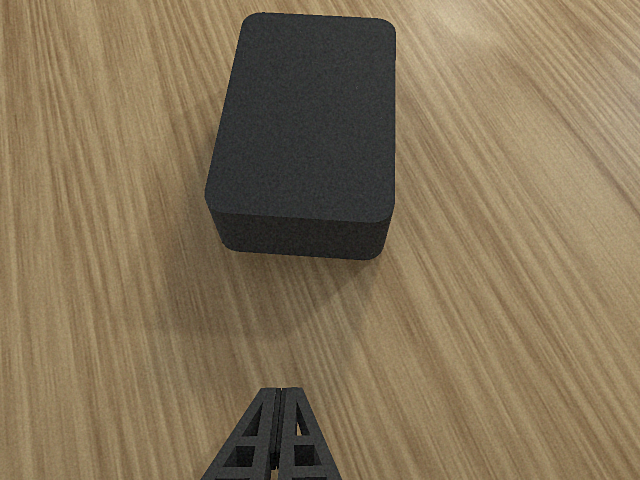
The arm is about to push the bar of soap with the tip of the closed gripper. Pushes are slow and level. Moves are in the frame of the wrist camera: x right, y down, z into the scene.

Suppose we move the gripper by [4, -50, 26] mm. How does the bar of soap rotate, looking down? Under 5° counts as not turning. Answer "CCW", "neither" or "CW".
neither

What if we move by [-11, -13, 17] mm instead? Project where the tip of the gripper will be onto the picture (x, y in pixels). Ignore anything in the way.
[249, 335]

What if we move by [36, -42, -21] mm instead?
[434, 240]
